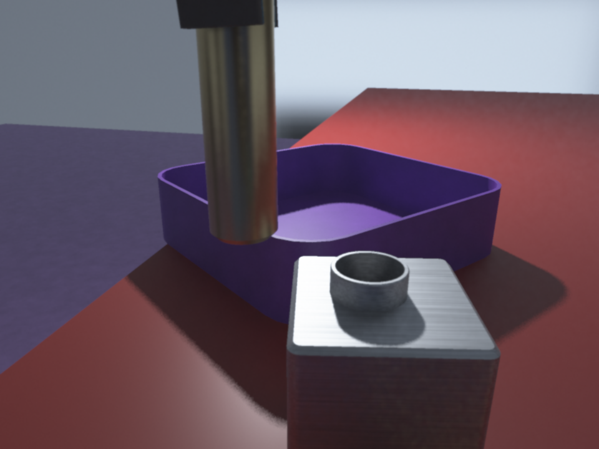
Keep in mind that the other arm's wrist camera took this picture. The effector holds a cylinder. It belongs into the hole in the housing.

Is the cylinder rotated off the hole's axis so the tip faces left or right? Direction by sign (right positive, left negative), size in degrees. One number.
0.5
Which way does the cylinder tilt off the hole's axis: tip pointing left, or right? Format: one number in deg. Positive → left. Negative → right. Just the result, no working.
-0.5
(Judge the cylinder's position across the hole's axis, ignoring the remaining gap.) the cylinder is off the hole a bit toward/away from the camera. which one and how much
away, 3.7 mm
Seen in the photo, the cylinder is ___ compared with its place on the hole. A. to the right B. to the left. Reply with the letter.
B
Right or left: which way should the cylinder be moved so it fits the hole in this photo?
right
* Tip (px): (244, 234)
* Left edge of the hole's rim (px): (334, 266)
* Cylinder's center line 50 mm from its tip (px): (236, 54)
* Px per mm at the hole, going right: 3.4
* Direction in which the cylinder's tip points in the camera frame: [0.00, 0.94, 0.35]
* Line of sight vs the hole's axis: 64.9 deg
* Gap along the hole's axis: 8.1 mm
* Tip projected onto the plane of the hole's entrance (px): (245, 259)
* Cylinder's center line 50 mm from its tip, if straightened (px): (237, 54)
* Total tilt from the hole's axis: 0.8 deg
